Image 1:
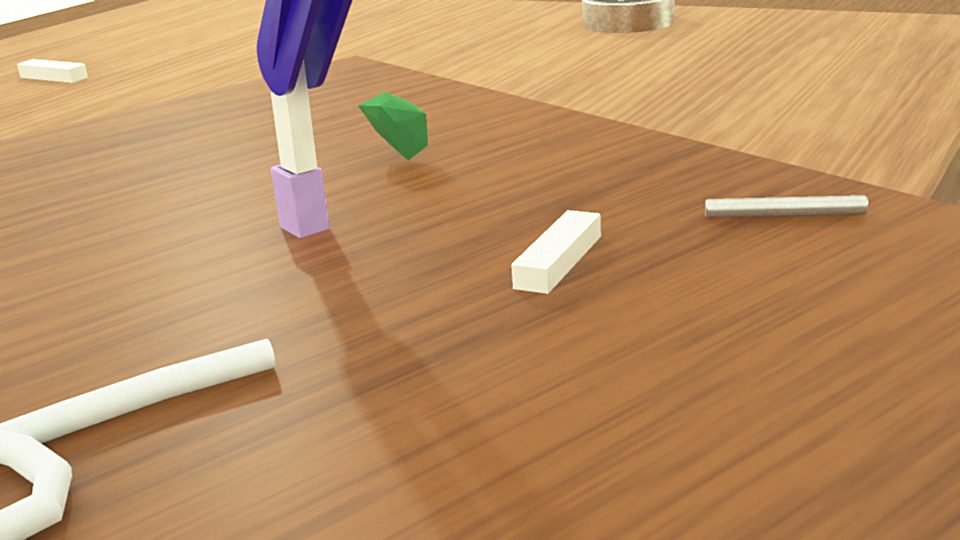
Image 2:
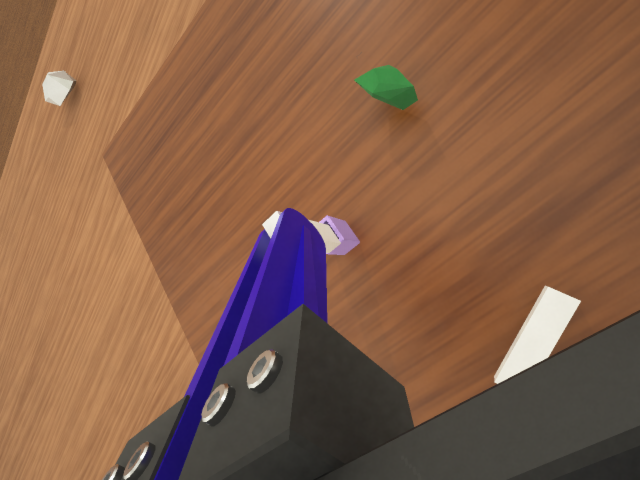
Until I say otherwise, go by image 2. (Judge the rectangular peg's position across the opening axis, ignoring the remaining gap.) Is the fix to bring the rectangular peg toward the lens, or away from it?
Away from the lens, 2 mm.
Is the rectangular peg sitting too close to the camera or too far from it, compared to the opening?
Too close
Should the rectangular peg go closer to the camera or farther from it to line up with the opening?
Farther
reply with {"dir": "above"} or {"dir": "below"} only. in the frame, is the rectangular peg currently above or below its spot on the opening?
{"dir": "below"}
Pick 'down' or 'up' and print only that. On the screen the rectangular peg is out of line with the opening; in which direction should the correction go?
up
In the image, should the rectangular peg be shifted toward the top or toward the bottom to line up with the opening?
Toward the top
